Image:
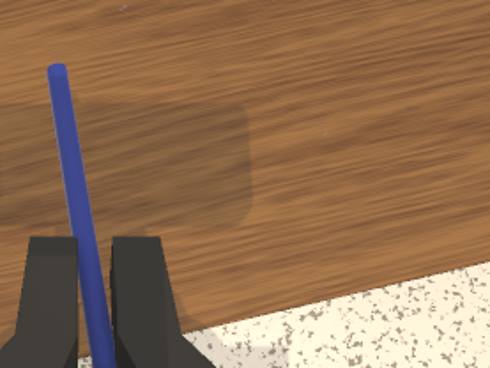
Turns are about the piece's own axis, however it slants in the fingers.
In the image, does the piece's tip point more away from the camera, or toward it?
away
